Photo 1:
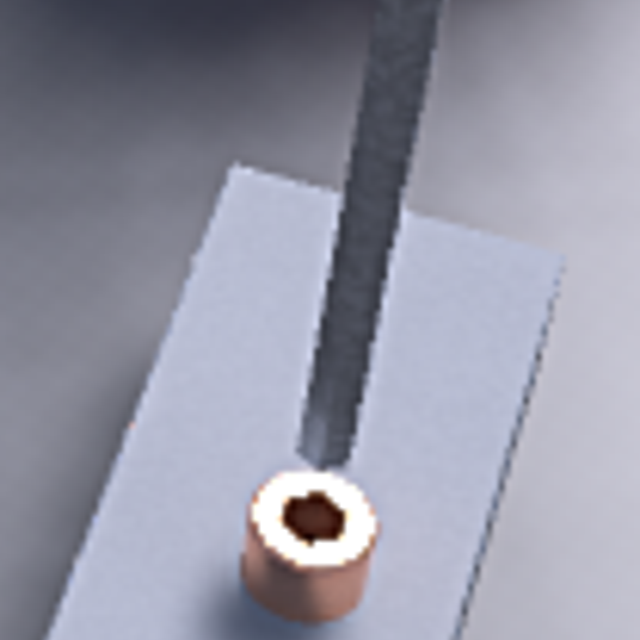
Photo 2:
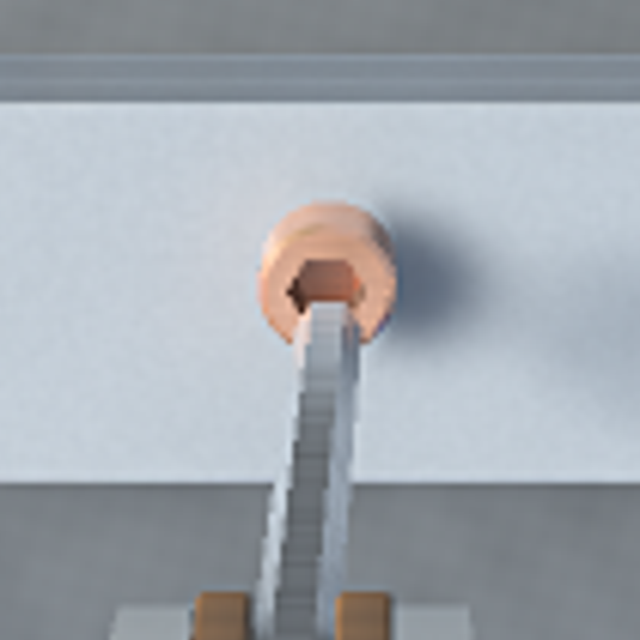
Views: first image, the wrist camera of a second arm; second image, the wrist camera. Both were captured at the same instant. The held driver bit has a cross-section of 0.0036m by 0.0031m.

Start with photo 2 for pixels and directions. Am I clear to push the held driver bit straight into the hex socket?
Yes. It's lined up and straight, so push it straight in.
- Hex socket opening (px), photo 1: [313, 518]
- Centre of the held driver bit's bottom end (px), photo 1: [325, 451]
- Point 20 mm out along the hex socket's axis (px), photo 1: [356, 294]
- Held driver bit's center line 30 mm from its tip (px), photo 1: [395, 87]
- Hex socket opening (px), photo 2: [326, 291]
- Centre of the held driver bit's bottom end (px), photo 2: [328, 327]
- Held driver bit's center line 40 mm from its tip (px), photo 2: [299, 600]
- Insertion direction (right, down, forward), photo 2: [0.00, -0.19, 0.98]
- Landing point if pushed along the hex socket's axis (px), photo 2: [332, 292]
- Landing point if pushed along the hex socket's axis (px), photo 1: [312, 521]
